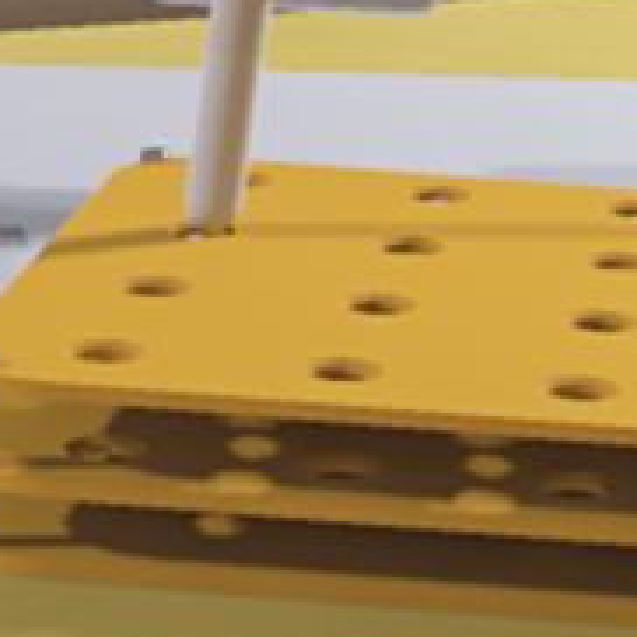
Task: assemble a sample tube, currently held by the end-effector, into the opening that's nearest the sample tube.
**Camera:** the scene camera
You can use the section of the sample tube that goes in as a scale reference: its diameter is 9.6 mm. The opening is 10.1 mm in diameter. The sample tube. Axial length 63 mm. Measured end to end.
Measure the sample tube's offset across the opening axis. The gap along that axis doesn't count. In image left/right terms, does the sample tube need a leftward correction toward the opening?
Yes

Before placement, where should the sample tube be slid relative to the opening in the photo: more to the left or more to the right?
It should be slid more to the left.

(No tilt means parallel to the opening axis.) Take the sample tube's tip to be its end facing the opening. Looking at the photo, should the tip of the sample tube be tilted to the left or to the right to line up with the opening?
To the right.

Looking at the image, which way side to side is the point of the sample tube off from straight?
Left

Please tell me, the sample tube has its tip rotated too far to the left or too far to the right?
Too far to the left.
